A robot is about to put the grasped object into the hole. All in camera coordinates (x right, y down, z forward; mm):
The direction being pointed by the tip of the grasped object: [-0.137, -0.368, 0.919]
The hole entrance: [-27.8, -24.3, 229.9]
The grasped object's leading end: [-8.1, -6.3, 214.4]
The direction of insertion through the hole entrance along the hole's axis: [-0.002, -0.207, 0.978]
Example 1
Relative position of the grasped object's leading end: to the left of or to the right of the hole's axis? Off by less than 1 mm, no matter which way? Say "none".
Right
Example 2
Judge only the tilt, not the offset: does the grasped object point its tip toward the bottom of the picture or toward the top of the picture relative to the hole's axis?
Up
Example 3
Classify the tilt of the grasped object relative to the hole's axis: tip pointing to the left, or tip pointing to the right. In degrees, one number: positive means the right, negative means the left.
-7.8
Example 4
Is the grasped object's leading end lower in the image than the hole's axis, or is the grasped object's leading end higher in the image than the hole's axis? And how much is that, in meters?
0.014 m lower
